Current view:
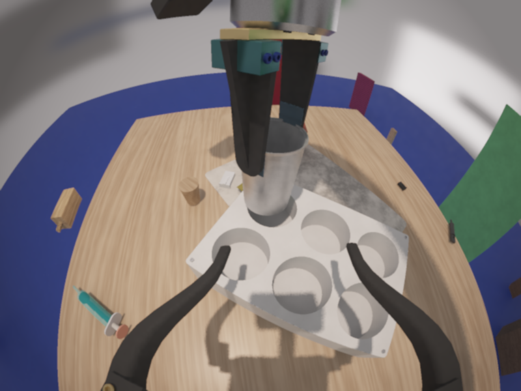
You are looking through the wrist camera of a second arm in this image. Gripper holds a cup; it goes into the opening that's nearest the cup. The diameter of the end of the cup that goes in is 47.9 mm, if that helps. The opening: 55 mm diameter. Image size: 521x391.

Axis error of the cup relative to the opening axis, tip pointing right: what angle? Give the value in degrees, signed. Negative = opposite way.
-1
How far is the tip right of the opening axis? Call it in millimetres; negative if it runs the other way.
-7.4
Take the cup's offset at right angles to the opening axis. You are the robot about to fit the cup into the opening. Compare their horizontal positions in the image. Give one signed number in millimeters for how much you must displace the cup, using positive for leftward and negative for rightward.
-7.4 mm
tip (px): [266, 197]
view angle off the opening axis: 38°
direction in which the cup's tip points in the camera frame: [-0.05, 0.67, 0.74]
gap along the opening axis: 7.5 mm
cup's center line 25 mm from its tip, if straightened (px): [267, 181]
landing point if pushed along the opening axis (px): [265, 202]
